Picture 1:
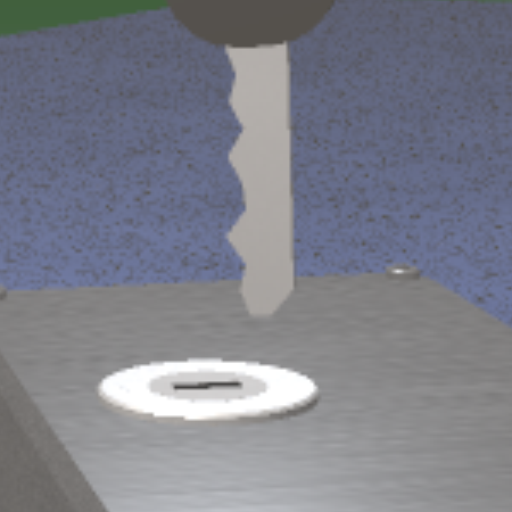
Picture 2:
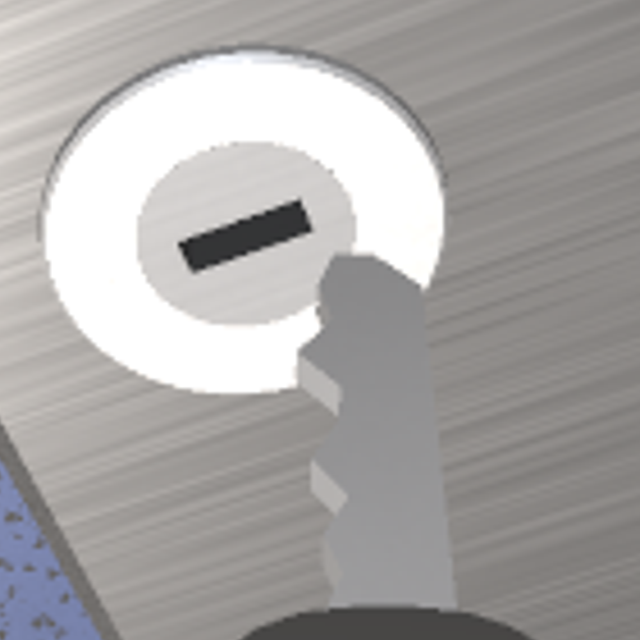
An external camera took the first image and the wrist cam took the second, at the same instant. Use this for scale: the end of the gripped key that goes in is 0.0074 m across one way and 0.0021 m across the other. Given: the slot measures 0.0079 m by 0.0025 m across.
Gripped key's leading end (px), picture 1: [261, 313]
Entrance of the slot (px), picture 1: [207, 385]
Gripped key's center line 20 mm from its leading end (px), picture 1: [256, 137]
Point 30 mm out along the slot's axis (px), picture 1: [209, 120]
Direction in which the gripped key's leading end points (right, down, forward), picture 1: [0.07, 0.97, 0.25]
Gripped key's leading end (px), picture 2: [352, 268]
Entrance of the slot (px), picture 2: [245, 236]
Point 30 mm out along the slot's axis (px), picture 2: [282, 569]
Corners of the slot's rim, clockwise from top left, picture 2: [176, 241], [300, 198], [314, 231], [191, 273]
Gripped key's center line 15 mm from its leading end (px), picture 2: [366, 435]
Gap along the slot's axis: 7.8 mm
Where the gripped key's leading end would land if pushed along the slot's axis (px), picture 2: [340, 190]
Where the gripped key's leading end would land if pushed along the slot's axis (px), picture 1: [260, 381]

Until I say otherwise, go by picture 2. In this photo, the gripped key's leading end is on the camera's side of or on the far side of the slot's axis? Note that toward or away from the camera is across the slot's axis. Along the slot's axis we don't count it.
Camera's side

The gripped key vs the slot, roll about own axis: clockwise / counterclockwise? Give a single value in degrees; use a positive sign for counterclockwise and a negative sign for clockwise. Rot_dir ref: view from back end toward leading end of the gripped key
-21
